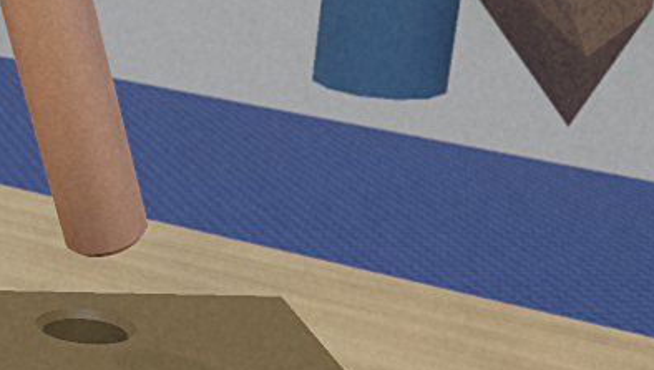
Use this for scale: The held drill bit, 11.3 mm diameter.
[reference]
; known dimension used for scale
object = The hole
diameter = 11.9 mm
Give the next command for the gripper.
Tilt the held drill bit's tail end 17° right and 12° to the far side, pivoting on its leading end. Shift the held drill bit 1.9 mm left. Then push it straight in.
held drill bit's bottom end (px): (108, 239)
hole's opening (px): (86, 325)
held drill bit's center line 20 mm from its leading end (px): (73, 104)
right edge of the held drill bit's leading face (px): (141, 233)
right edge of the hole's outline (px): (129, 329)
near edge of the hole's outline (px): (84, 340)
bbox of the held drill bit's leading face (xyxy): [75, 222, 140, 257]
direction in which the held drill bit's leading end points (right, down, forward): [0.24, 0.83, 0.51]
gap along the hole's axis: 12.6 mm
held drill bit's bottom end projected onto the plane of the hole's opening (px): (99, 328)
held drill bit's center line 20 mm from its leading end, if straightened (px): (121, 91)
